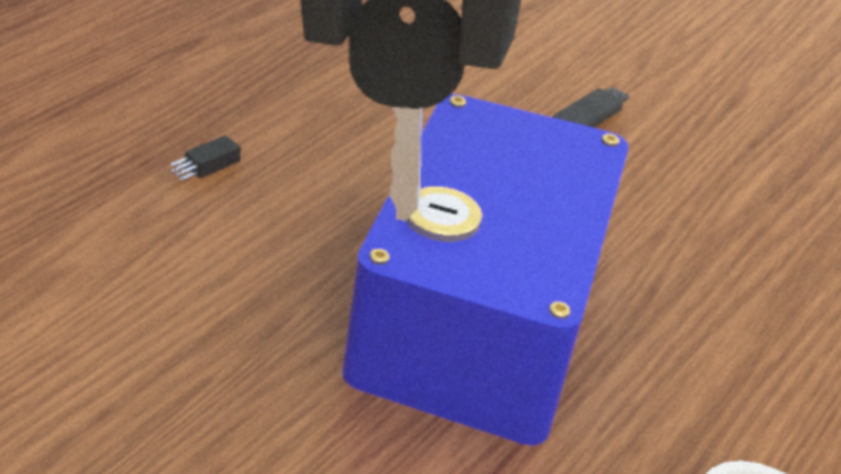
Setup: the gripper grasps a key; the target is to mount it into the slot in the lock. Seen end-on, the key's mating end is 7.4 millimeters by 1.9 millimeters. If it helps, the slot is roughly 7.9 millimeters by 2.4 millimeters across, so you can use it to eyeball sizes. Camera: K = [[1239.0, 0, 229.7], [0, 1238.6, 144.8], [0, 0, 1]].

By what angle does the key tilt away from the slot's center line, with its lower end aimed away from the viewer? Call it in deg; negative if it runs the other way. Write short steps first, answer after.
If it were straight, the key would be seen about 53° from end-on
It's seen about 71° from end-on
Its top leans 71 - 53 = 18° away from the viewer, so its lower end points toward the viewer
Final answer: -18

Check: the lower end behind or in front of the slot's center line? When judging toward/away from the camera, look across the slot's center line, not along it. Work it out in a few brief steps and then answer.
Lower end at (402, 218), slot at (443, 209)
Gap along the axis ≈ 25.1 mm
Pushed straight in, it lands at (389, 301)
Its miss has a component of 100.3 px toward the viewer
Scale that way ≈ 2.5 px/mm
Offset = 100.3 / 2.5 = 40.1 mm
Final answer: In front

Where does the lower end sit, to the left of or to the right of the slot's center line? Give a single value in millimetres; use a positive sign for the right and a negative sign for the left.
-9.3

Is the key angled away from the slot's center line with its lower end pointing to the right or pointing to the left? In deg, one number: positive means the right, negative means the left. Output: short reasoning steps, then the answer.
Lower end at (402, 218)
30 mm back along its center line: (405, 90)
If it were straight, that would be at (420, 108)
The difference has a component of 18.5 px to the left
At about 4.65 px/mm, that's 18.5 / 4.65 = 4.0 mm
Its top leans asin(4.0 / 30) = 8° that way, so its lower end points to the right
Final answer: +8

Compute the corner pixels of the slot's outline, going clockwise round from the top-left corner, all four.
(429, 202), (458, 210), (456, 215), (427, 207)

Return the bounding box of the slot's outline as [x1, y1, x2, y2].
[427, 202, 458, 215]

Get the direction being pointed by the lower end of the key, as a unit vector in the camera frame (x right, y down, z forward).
[0.01, 0.96, 0.27]
